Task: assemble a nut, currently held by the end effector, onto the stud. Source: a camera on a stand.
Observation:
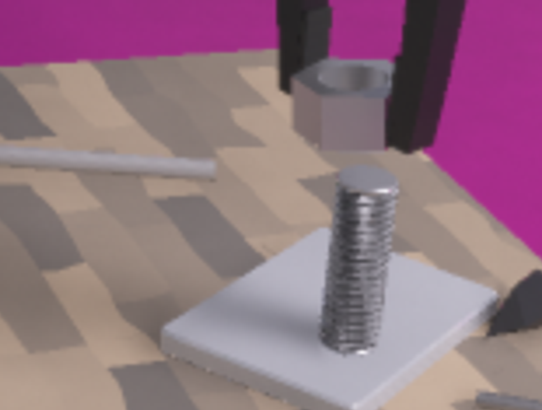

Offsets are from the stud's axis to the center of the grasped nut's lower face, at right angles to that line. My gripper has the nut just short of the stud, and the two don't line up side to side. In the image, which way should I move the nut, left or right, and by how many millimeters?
Right, 4.6 mm

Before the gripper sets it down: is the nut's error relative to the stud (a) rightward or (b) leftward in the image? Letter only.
b

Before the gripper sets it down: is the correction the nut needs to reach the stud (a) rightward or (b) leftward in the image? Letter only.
a

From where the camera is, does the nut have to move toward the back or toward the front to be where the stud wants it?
back

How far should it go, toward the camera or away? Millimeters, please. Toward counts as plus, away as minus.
-5.1 mm

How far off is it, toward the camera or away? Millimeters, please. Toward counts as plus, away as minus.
+5.1 mm

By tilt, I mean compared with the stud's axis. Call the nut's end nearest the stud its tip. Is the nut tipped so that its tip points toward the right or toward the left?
Its tip points toward the right.

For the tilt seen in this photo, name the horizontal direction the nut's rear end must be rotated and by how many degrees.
Right, 6°

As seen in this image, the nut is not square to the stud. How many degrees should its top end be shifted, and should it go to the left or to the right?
6 degrees, to the right
